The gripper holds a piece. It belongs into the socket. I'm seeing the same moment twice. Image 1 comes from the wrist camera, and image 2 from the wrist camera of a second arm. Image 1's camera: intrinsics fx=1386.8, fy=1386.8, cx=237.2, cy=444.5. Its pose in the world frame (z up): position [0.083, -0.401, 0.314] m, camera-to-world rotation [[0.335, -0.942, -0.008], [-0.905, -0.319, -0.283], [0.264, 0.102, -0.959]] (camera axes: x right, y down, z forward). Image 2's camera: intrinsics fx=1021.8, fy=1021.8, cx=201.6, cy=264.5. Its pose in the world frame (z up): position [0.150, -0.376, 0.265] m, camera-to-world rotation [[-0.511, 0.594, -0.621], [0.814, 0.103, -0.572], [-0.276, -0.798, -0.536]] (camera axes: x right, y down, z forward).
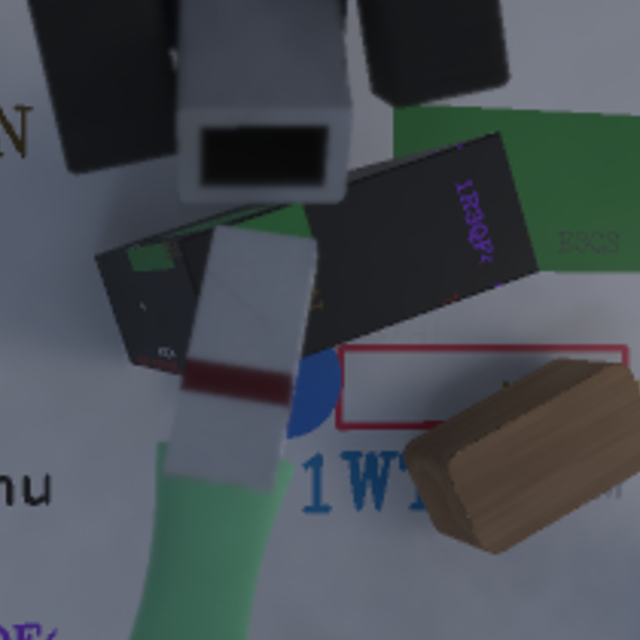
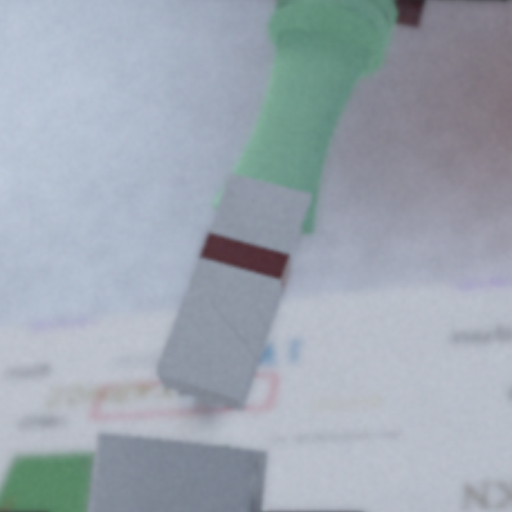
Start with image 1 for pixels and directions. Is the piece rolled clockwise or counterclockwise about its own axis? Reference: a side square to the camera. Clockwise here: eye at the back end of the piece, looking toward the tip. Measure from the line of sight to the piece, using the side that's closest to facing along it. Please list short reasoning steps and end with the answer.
Across its tip, its midline runs from [218, 239] to [314, 253]
Square to the camera, that would run from [218, 237] to [314, 255]
So it's rolled about 5° counterclockwise
Answer: Counterclockwise
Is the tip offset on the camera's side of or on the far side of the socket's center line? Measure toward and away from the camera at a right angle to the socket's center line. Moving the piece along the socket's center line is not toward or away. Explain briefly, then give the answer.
Image 1: tip at [266, 246], socket at [263, 157]
Image 2: tip at [199, 393], socket at [185, 441]
Let g be the gap along the axis, d the offset away from image 1's camera, and s the offset to the right in image 1
s ≈ -0.1 mm
In image 1 it looks 7.1 mm out along the axis: 0.66 g + 0.75 d = 7.1
In image 2 it looks 4.5 mm out along the axis: 1.0 g + 0.01 d = 4.5
Solving: g = 4.4 mm, d = 5.6 mm
Answer: Far side
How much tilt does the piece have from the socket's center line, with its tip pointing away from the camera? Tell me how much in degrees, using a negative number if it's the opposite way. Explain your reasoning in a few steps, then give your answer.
If it were straight, the piece would be seen about 45° from end-on
It's seen about 59° from end-on
Its back end leans 59 - 45 = 14° away from the camera, so its tip points towards the camera
Answer: -14
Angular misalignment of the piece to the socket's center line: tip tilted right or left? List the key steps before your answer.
Tip at [266, 246]
30 mm back along its center line: [198, 595]
If it were straight, that would be at [282, 559]
The difference has a component of 88.4 px left
At about 14.16 px/mm, that's 88.4 / 14.16 = 6.2 mm
Its back end leans asin(6.2 / 30) = 12° that way, so its tip points right
Answer: Right
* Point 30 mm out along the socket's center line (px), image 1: [278, 458]
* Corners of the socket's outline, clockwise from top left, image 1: [204, 129], [324, 128], [320, 183], [204, 184]
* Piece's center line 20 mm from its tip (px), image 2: [265, 208]
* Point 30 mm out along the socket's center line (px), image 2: [222, 111]
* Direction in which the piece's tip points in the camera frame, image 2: [-0.33, 0.88, -0.35]
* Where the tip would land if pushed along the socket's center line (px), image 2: [193, 442]
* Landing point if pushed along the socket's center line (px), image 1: [264, 208]
